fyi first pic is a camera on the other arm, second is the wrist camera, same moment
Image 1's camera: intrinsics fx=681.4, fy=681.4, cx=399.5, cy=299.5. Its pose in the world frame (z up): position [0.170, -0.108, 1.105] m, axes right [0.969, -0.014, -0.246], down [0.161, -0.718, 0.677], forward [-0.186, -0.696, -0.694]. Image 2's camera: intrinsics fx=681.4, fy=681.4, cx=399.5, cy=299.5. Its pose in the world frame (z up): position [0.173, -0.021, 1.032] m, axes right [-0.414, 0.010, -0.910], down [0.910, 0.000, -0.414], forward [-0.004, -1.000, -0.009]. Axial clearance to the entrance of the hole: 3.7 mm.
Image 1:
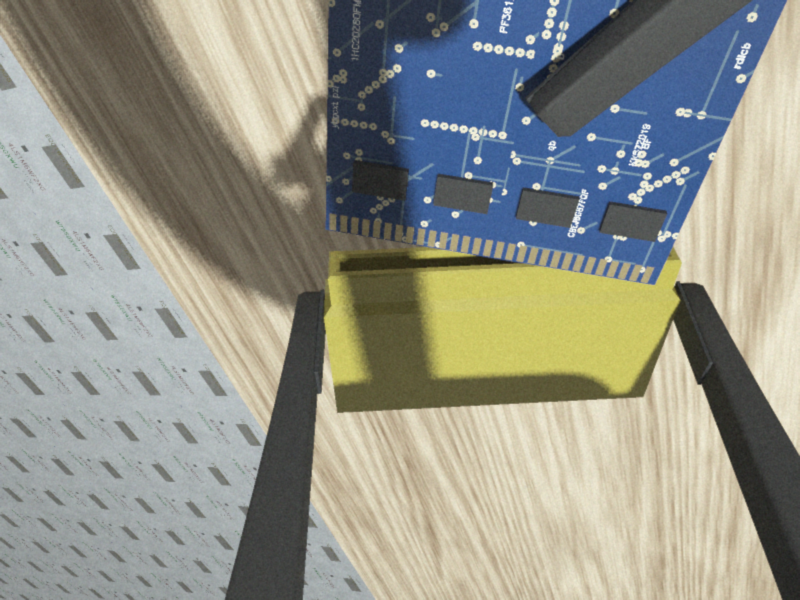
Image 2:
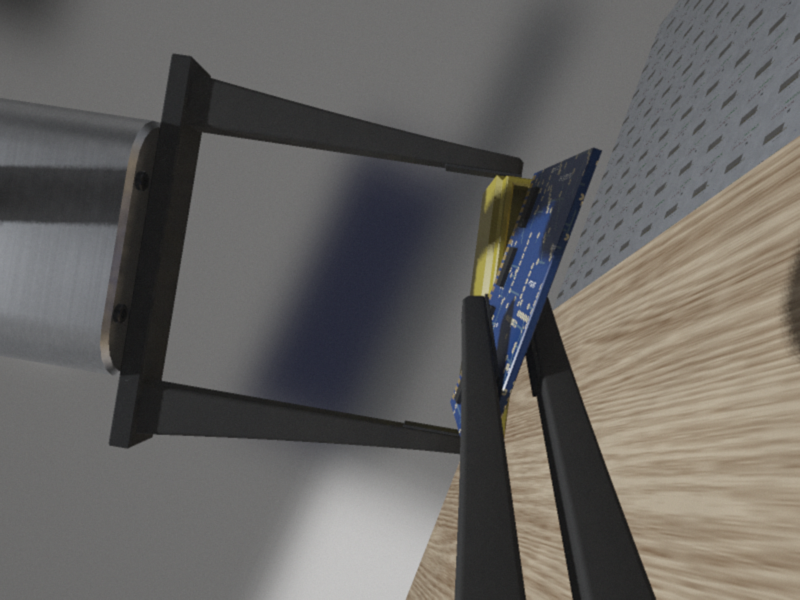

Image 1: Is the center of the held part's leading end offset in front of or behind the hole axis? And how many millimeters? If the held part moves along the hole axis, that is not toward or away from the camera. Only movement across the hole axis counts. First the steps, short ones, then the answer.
Leading end at [488, 255], hole at [503, 255]
Gap along the axis ≈ 3.7 mm
Pushed straight in, it lands at [486, 270]
Its miss has a component of 16.4 px toward the viewer
Scale that way ≈ 3.56 px/mm
Offset = 16.4 / 3.56 = 4.6 mm
So: In front, 4.6 mm
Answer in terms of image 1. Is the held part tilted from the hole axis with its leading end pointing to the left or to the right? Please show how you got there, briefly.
Leading end at [488, 255]
30 mm back along its center line: [522, 101]
If it were straight, that would be at [503, 102]
The difference has a component of 19.7 px to the right
At about 6.78 px/mm, that's 19.7 / 6.78 = 2.9 mm
Its back end leans asin(2.9 / 30) = 6° that way, so its leading end points to the left
So: Left
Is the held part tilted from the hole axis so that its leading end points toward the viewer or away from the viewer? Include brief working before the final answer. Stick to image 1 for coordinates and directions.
Leading end at [488, 255]
30 mm back along its center line: [522, 101]
If it were straight, that would be at [503, 102]
The difference has a component of 3.3 px away from the viewer
At about 3.31 px/mm, that's 3.3 / 3.31 = 1.0 mm
Its back end leans asin(1.0 / 30) = 2° that way, so its leading end points toward the viewer
So: Toward
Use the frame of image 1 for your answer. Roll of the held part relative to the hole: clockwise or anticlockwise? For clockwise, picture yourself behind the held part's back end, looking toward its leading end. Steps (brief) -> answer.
Across its leading end, its midline runs from [331, 228] to [648, 282]
Matched to the hole, that would run from [327, 249] to [641, 260]
So it's rolled about 12° clockwise
So: Clockwise
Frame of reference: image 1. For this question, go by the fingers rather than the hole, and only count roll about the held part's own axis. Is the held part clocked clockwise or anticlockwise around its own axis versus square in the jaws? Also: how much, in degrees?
Clockwise, 21°
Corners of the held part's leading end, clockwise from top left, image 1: [332, 226], [648, 279], [649, 285], [330, 231]
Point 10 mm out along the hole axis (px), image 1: [508, 212]
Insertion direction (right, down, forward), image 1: [0.02, 0.71, 0.70]
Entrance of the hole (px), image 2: [505, 307]
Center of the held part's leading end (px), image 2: [494, 290]
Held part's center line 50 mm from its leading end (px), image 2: [534, 315]
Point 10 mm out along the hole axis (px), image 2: [512, 307]
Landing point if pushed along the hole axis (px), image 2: [492, 290]
